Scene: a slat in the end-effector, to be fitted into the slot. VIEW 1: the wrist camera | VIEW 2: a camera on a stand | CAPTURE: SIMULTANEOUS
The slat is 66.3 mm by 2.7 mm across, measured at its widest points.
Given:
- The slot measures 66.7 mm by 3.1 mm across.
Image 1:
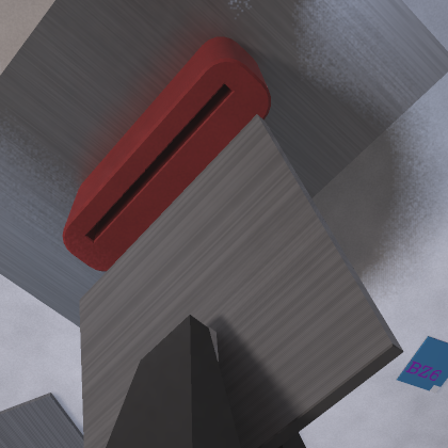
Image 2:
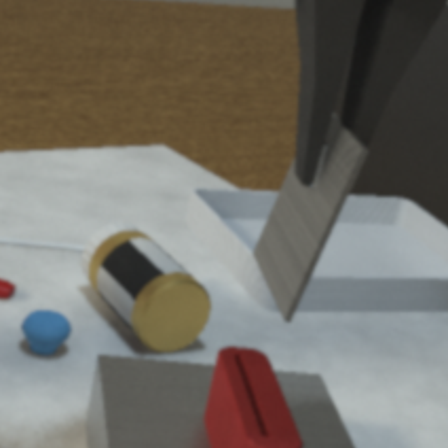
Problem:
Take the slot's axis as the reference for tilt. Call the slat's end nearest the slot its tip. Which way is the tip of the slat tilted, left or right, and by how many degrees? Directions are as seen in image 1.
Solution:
Left, 9.6 degrees
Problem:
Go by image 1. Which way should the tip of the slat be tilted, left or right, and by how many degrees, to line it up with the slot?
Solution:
Right, 9.6 degrees
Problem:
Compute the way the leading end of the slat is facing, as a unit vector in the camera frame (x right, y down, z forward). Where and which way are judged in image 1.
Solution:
[-0.15, -0.59, 0.79]
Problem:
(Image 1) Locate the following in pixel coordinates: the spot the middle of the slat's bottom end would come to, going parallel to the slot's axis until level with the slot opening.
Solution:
[169, 152]
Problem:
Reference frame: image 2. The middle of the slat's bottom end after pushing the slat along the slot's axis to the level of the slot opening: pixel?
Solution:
[248, 384]
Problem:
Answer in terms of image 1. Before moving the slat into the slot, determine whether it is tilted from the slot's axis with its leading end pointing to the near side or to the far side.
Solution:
near side
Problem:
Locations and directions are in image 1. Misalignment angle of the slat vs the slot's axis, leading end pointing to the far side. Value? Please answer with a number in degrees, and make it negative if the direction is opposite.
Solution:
-6.5
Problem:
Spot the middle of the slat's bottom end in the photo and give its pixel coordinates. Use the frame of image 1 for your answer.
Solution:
[165, 216]
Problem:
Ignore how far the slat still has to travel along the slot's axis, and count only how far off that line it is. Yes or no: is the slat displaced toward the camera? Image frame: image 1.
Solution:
Yes
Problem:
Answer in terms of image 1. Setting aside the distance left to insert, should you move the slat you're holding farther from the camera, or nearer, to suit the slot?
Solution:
Farther
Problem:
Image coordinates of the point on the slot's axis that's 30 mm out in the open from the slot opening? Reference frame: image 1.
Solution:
[150, 208]
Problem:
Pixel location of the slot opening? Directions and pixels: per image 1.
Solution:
[155, 168]
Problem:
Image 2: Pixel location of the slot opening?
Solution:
[251, 392]
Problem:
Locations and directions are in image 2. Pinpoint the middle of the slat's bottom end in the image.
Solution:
[269, 286]
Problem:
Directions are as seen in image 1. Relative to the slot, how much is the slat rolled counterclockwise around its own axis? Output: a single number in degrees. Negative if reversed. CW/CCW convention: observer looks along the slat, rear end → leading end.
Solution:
0.0
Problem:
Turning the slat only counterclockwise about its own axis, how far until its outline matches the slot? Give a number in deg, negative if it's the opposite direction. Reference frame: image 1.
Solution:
0.0
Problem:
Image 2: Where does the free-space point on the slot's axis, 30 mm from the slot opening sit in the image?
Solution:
[265, 327]
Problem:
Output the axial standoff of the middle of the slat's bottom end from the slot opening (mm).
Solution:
45 mm
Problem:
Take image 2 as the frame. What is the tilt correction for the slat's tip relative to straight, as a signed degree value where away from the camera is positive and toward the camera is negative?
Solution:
+3.7°
